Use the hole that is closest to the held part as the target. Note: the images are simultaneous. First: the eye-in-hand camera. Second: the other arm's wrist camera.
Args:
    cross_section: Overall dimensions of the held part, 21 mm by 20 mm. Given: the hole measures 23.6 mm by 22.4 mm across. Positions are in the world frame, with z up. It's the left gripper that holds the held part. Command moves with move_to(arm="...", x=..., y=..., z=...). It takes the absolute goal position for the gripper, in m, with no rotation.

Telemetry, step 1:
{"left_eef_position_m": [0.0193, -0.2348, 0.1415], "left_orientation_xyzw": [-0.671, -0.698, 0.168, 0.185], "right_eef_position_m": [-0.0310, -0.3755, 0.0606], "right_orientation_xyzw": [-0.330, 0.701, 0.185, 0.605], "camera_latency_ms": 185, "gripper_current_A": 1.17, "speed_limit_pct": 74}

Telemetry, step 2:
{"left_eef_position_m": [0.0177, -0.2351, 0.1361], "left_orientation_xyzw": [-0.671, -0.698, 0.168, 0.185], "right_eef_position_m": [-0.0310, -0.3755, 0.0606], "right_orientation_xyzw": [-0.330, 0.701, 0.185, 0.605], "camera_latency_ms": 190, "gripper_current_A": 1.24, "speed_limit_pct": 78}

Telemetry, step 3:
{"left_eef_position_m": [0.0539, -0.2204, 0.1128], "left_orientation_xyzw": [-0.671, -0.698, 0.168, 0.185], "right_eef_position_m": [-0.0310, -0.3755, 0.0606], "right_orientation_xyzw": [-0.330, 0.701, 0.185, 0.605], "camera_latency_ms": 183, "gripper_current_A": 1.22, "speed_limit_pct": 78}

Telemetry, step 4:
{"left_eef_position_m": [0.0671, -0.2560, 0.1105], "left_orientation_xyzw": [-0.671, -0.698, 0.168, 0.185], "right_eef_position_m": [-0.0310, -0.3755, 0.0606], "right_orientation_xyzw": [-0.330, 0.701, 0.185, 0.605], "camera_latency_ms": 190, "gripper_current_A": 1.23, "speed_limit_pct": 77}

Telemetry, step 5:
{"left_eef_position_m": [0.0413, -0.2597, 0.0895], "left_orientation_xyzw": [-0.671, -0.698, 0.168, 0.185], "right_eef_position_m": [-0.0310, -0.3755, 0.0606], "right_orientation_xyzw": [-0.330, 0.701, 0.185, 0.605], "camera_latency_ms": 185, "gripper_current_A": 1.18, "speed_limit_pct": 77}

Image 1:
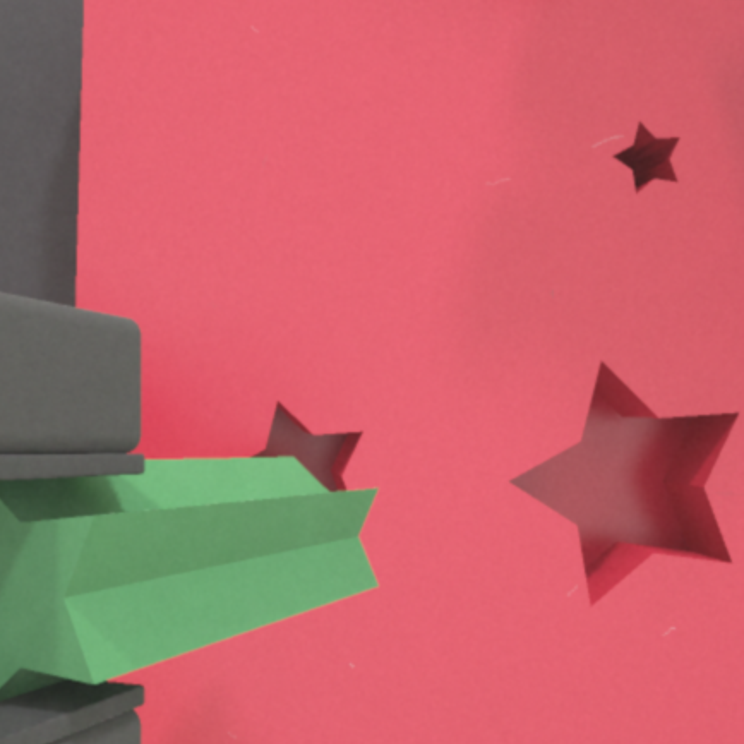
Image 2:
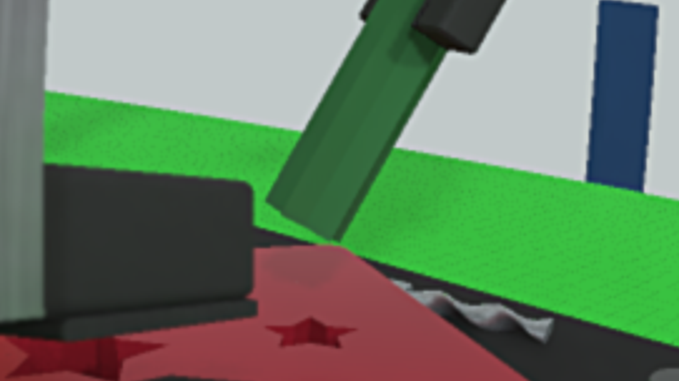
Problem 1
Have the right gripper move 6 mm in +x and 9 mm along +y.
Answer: move_to(arm="right", x=-0.0250, y=-0.3665, z=0.0606)
